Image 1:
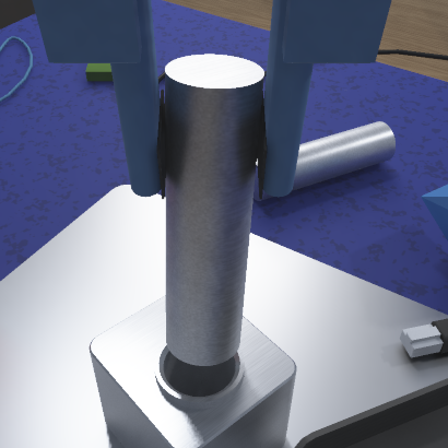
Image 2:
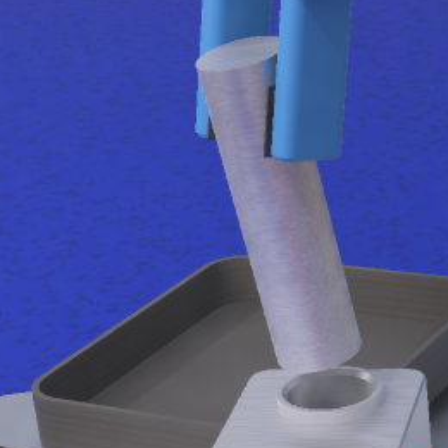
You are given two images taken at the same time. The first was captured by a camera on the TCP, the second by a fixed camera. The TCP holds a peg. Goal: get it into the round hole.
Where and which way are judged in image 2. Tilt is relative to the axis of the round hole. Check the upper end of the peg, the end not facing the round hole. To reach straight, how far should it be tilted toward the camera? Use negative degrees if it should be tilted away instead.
-3.1°
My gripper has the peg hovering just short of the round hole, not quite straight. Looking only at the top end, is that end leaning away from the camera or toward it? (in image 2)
Toward the camera.
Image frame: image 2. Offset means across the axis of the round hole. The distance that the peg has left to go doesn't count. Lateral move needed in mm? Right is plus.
1.8 mm
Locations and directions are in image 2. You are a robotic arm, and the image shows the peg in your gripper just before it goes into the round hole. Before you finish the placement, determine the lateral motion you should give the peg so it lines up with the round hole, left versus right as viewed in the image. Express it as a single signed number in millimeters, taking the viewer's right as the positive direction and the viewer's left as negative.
+1.8 mm
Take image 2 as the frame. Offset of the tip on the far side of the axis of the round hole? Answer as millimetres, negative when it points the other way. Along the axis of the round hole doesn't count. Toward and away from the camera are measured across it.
0.4
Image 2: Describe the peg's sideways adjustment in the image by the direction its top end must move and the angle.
Right, 8.0°
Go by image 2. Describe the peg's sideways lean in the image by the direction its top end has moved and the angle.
Left, 8.0°
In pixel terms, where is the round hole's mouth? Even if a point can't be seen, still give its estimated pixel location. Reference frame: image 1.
(199, 362)
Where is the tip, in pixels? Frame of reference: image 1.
(203, 338)
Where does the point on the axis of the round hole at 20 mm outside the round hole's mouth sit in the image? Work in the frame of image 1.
(198, 327)
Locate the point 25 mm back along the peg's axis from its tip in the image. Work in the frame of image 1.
(205, 281)
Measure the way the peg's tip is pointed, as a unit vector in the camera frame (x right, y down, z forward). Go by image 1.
[-0.04, 0.82, 0.57]
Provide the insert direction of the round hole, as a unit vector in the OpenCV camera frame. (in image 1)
[0.00, 0.73, 0.68]
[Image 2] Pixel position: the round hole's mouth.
(329, 388)
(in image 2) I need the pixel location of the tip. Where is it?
(319, 351)
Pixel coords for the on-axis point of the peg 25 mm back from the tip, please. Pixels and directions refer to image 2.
(299, 276)
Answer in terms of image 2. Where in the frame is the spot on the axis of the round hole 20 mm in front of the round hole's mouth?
(323, 327)
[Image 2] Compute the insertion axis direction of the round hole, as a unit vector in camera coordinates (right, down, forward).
[0.09, 0.91, 0.41]
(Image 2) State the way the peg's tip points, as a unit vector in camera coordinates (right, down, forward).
[0.22, 0.86, 0.45]
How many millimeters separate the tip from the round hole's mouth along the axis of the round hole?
12.2 mm
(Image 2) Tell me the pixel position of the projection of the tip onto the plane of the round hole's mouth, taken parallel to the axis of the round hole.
(323, 388)
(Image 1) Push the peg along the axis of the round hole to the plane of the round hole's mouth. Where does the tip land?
(203, 360)
